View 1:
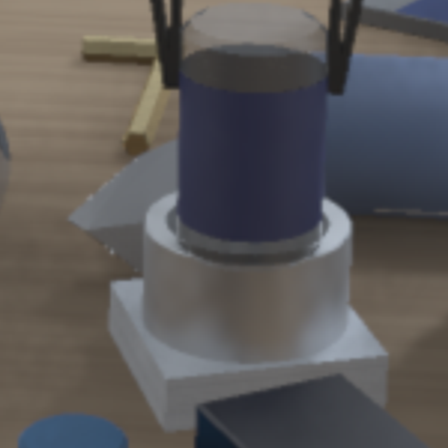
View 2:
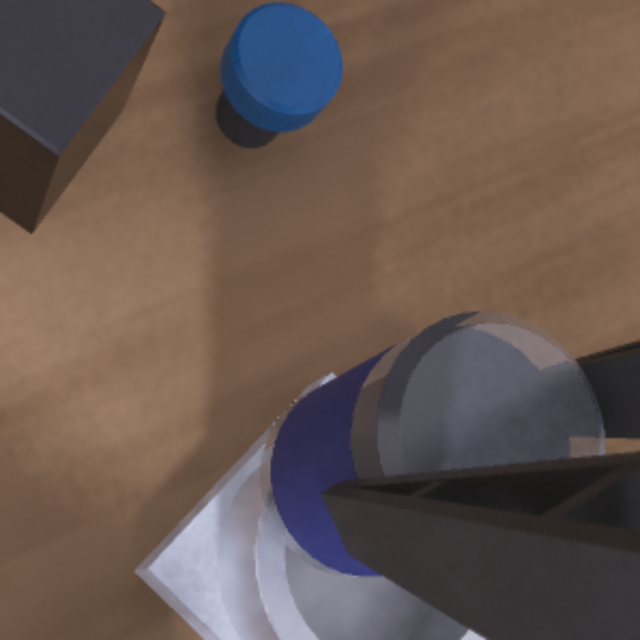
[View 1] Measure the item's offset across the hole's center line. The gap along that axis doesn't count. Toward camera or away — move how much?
13.7 mm away from the camera.

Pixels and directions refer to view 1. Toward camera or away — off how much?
13.7 mm toward the camera.
